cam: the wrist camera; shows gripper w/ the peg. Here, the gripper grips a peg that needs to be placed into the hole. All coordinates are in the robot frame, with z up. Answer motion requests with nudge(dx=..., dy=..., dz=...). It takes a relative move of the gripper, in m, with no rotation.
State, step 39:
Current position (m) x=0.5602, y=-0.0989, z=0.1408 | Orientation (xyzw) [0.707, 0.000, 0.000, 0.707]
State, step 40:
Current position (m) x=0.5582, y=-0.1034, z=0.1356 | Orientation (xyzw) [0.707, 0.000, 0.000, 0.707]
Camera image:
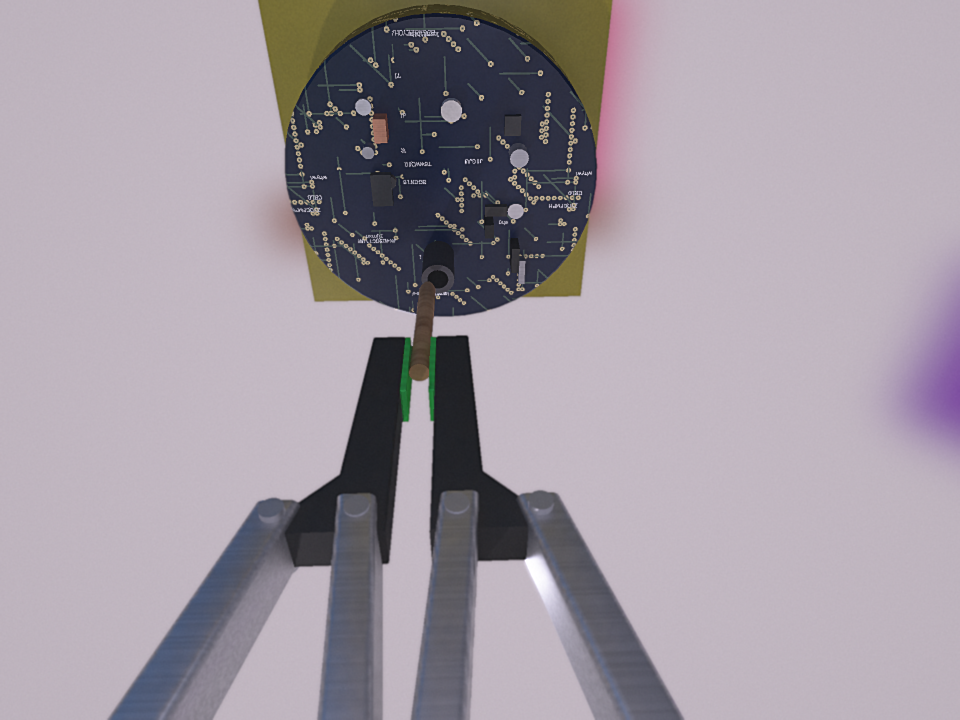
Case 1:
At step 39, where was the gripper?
x=0.5602, y=-0.0989, z=0.1408
